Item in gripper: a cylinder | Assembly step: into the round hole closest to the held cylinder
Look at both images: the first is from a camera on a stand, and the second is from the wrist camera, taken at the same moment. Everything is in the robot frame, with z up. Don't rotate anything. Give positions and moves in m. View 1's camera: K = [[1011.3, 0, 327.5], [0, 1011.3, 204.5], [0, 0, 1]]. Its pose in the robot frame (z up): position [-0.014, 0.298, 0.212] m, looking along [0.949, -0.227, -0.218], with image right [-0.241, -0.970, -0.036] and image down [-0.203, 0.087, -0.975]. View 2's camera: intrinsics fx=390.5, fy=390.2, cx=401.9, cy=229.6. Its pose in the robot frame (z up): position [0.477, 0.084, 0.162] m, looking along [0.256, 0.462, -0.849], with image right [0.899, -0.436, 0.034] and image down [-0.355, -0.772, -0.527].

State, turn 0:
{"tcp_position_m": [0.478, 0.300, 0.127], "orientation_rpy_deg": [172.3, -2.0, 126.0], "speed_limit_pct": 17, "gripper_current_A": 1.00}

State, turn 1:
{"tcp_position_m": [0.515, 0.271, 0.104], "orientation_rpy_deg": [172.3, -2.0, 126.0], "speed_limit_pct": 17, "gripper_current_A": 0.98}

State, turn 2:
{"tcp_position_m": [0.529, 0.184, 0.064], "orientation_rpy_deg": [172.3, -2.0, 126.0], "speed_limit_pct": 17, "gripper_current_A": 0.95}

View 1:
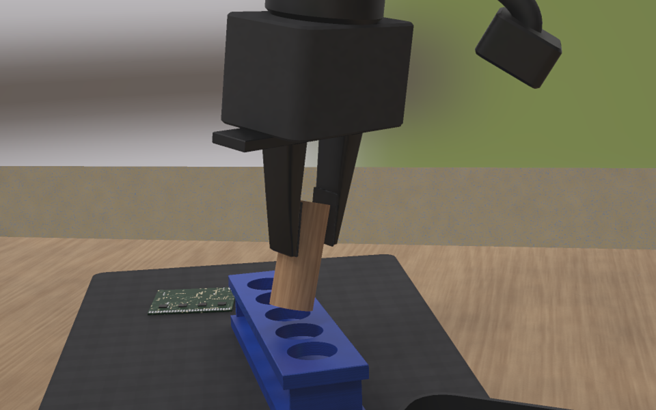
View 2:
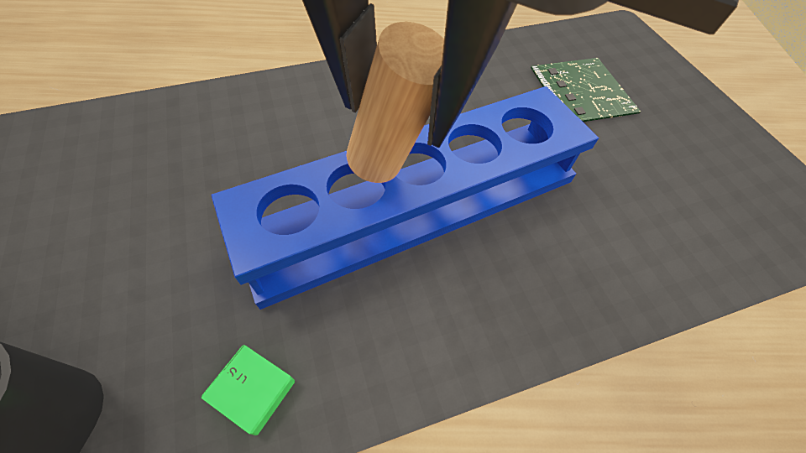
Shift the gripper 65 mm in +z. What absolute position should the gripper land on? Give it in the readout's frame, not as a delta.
[0.529, 0.184, 0.129]
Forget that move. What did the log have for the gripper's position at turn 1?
[0.515, 0.271, 0.104]
